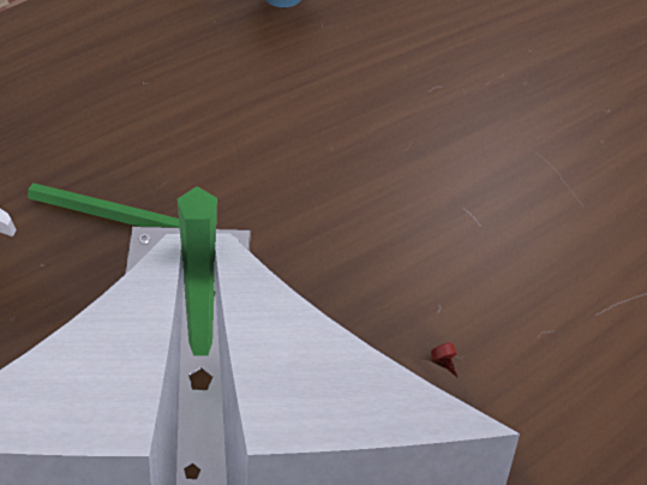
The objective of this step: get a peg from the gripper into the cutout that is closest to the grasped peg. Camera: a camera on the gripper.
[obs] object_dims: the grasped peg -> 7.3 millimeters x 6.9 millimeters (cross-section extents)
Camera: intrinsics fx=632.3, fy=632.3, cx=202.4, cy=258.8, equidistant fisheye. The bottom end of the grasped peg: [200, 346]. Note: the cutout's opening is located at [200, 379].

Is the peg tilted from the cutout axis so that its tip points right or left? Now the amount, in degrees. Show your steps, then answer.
Tip at [200, 346]
50 mm back along its center line: [199, 279]
If it were straight, that would be at [180, 278]
The difference has a component of 17.2 px right
At about 4.33 px/mm, that's 17.2 / 4.33 = 4.0 mm
Its upper end leans asin(4.0 / 50) = 5° that way, so its tip points left
Final answer: Left, 5°
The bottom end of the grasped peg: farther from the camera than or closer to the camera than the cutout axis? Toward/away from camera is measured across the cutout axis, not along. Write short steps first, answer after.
Tip at [200, 346], cutout at [200, 379]
Gap along the axis ≈ 16.9 mm
Pushed straight in, it lands at [205, 362]
Its miss has a component of 15.3 px farther from the camera
Scale that way ≈ 2.91 px/mm
Offset = 15.3 / 2.91 = 5.3 mm
Final answer: Farther
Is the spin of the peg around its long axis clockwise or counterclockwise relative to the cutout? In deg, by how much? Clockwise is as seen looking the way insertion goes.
Counterclockwise, 6°
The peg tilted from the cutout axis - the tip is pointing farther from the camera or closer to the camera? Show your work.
If it were straight, the peg would be seen about 19° from end-on
It's seen about 18° from end-on
Its upper end leans 19 - 18 = 1° closer to the camera, so its tip points farther from the camera
Final answer: Farther
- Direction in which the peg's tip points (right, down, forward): [0.00, 0.43, 0.90]
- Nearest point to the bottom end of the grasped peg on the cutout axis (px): [195, 365]
